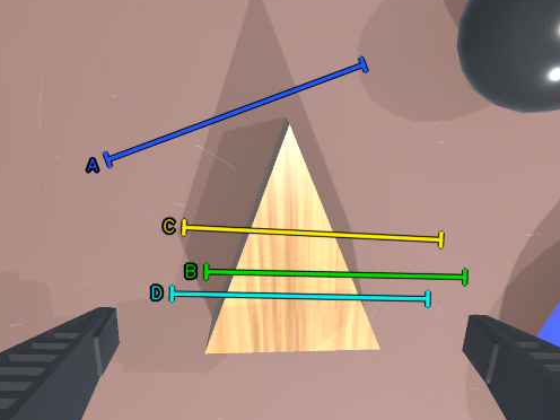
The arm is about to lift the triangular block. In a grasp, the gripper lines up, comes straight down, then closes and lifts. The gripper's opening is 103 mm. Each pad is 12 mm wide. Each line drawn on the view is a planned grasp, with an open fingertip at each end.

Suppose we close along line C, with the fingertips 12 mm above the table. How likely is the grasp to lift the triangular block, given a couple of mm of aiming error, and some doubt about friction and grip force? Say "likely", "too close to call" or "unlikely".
likely
